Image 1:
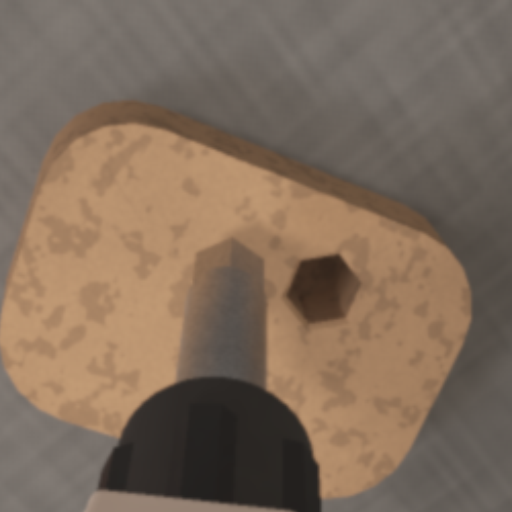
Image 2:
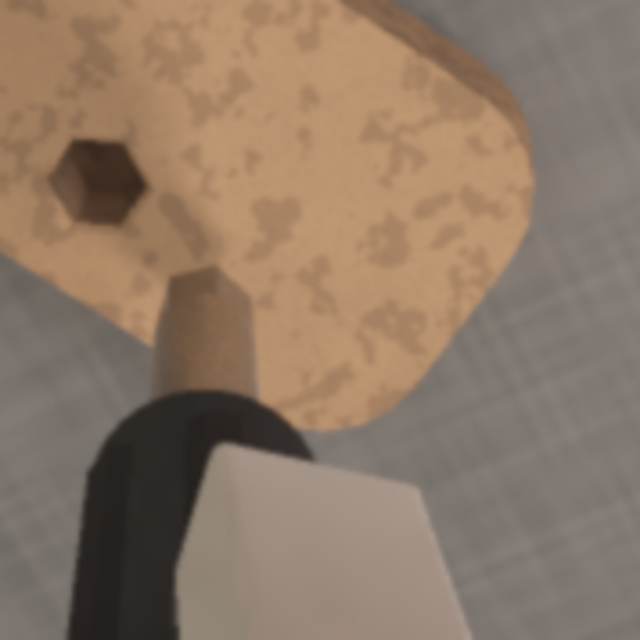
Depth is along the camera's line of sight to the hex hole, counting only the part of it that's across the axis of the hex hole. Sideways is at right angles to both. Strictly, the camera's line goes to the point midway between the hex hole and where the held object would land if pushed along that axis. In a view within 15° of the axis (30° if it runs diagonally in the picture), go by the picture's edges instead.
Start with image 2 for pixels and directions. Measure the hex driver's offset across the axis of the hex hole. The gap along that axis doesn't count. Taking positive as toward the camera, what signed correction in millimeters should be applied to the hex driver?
+3.1 mm

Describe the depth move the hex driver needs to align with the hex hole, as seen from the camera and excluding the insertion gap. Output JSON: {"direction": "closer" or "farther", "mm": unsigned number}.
{"direction": "closer", "mm": 3.1}

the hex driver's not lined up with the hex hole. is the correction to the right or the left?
to the left

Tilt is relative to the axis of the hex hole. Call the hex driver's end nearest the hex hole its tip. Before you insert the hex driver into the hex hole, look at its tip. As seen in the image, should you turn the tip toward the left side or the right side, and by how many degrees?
The right side, 5.9 degrees

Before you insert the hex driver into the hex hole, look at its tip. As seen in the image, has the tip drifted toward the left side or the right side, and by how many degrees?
The left side, 5.9 degrees

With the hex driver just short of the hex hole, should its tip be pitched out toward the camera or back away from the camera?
Out toward the camera

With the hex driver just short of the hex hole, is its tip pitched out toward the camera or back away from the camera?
Back away from the camera

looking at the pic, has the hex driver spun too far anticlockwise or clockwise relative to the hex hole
anticlockwise

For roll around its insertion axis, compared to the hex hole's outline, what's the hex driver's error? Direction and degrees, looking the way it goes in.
Counterclockwise 17.0°
